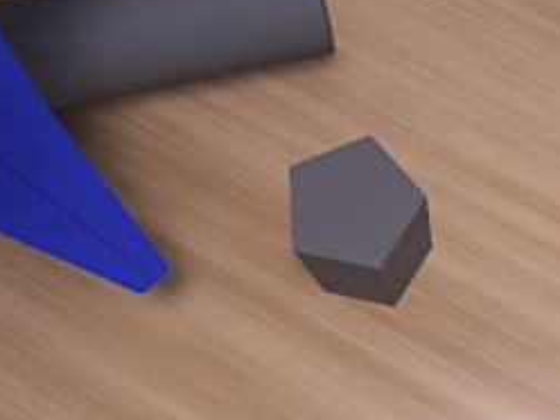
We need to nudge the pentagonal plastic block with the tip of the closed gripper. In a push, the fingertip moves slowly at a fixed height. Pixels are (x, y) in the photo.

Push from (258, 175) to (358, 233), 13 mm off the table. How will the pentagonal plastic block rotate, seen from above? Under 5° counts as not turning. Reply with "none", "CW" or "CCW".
none
